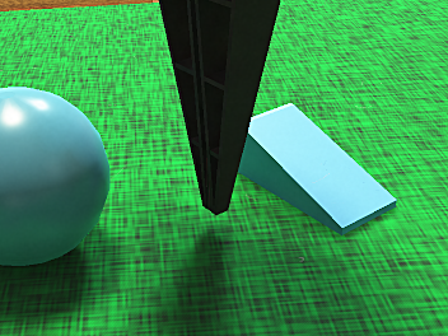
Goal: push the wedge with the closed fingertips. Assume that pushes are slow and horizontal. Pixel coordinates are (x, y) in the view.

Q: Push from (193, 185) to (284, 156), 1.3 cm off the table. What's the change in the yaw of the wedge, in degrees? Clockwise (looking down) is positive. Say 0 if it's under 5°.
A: 0
